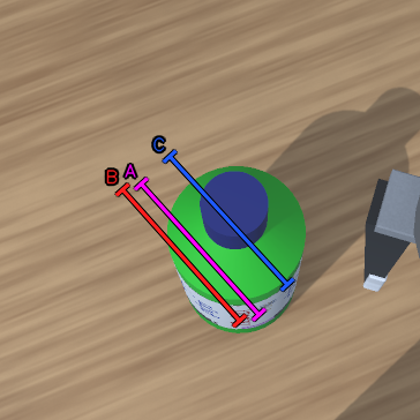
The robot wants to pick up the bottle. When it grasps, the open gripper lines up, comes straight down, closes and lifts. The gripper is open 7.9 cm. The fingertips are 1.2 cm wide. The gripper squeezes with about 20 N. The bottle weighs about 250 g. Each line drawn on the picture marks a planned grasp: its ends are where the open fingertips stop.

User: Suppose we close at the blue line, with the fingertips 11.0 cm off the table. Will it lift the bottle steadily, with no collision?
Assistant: Yes.
